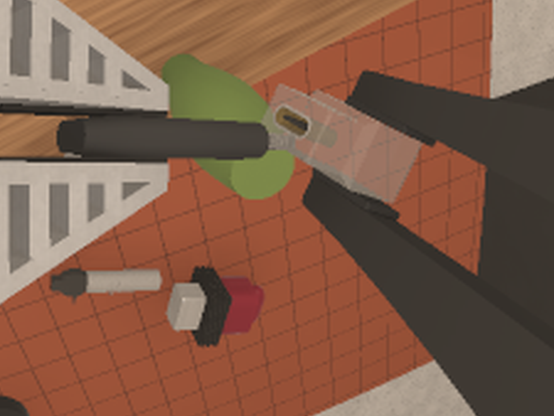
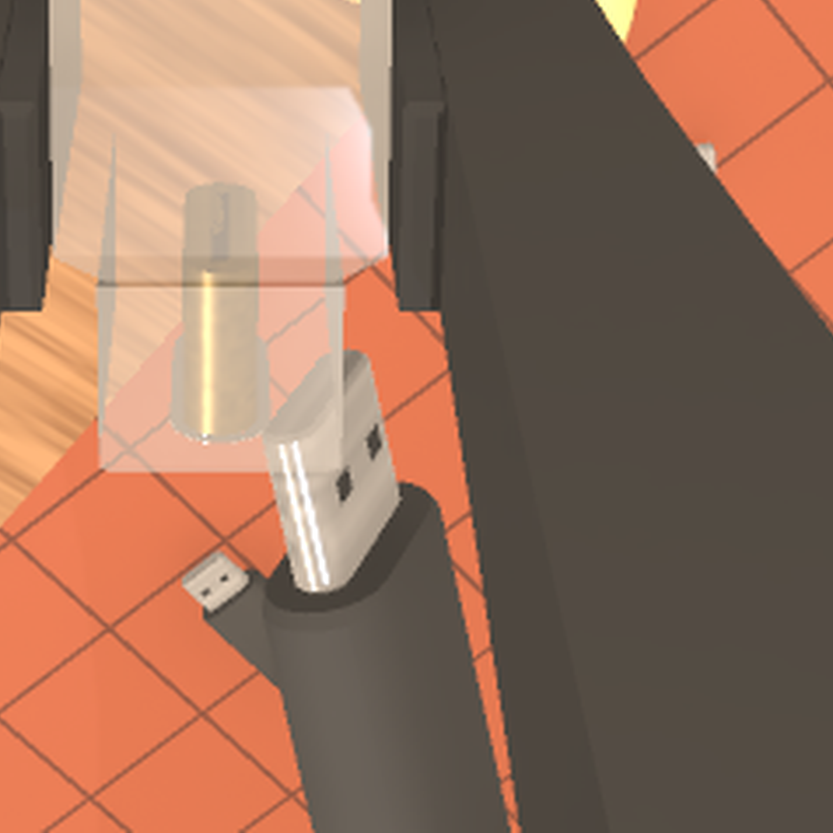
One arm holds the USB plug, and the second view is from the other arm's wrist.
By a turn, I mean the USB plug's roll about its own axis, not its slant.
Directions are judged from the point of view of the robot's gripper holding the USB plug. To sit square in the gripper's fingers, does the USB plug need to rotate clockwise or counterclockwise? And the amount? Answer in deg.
0°
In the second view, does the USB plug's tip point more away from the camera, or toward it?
toward
